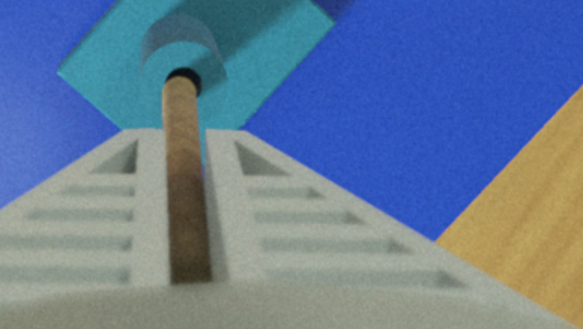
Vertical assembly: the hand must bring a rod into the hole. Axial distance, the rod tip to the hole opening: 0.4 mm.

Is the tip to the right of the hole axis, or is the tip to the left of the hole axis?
Left
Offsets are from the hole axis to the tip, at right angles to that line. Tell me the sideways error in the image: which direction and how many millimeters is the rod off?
Left, 1 mm
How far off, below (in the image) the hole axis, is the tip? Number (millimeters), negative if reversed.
1
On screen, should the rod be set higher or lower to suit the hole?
higher
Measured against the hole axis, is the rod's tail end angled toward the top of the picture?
No
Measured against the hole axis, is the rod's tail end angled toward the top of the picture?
No
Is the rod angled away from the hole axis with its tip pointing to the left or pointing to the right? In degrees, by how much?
0 deg
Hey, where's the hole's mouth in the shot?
(183, 85)
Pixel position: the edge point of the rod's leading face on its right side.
(191, 91)
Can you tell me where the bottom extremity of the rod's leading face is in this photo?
(179, 103)
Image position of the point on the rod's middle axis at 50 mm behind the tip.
(186, 238)
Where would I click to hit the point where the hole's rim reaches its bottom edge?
(183, 104)
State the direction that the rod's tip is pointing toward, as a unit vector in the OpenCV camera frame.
[0.00, -0.24, 0.97]
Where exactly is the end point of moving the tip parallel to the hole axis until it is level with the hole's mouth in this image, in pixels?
(179, 91)
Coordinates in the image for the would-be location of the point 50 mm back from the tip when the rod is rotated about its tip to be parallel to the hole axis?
(190, 180)
